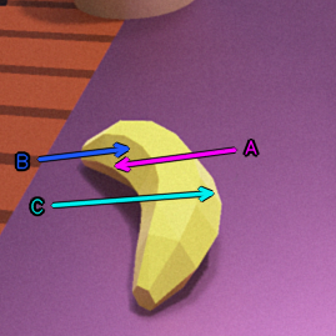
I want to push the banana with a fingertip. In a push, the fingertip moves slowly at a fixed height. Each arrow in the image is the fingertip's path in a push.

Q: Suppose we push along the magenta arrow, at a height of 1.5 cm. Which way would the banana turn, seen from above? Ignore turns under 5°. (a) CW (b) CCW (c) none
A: b
